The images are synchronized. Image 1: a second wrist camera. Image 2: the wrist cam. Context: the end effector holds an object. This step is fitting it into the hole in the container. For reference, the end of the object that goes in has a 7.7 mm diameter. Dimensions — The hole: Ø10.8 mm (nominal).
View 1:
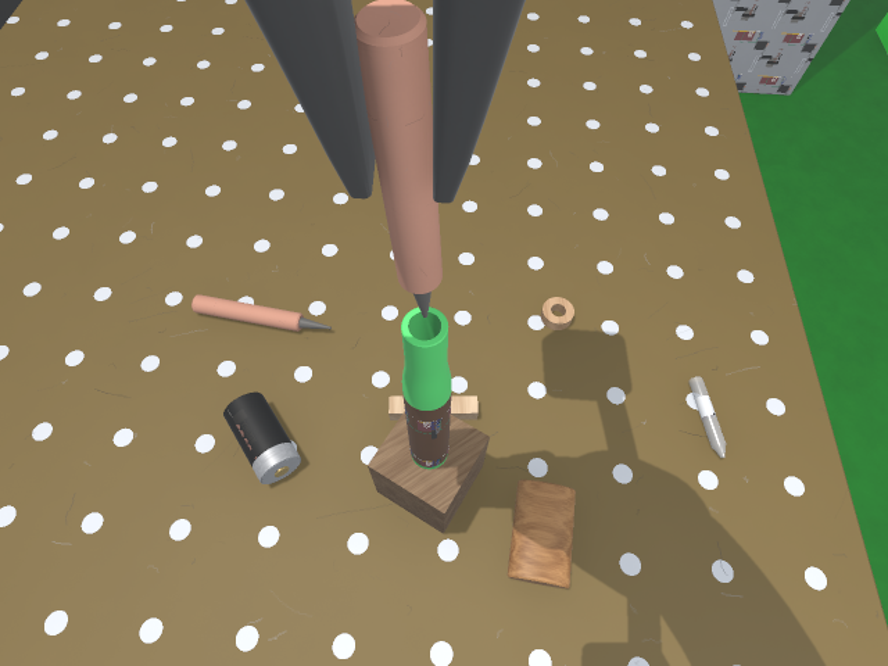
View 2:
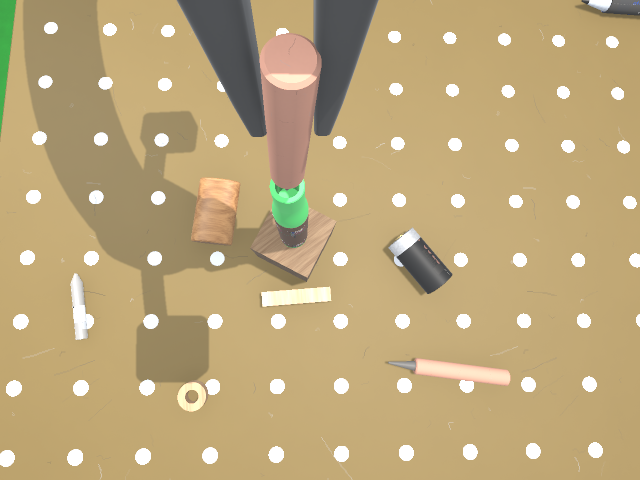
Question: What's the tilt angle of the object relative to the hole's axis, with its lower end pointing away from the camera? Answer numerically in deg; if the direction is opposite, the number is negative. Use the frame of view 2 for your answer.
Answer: 0

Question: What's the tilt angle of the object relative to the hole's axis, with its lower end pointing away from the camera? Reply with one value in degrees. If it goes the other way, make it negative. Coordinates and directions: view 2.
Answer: 0

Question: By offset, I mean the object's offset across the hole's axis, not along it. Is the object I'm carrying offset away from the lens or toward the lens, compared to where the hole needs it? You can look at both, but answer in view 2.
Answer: It's offset toward the lens.

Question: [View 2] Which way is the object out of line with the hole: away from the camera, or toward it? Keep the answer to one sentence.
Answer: It is out of line toward the camera.

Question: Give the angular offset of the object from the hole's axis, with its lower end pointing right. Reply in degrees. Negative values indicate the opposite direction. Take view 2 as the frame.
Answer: -3

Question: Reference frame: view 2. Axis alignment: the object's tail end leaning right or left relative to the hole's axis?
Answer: right
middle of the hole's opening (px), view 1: (424, 325)
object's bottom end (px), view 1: (425, 315)
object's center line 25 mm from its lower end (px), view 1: (419, 270)
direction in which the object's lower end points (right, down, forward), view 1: [0.03, 0.49, 0.87]
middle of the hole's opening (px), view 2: (287, 186)
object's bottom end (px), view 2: (287, 188)
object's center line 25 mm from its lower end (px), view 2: (287, 170)
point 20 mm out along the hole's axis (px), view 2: (285, 172)
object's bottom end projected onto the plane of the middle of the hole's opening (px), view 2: (287, 190)
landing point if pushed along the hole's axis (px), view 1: (425, 320)

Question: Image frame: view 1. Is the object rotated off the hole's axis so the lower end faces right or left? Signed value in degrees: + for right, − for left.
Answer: 3
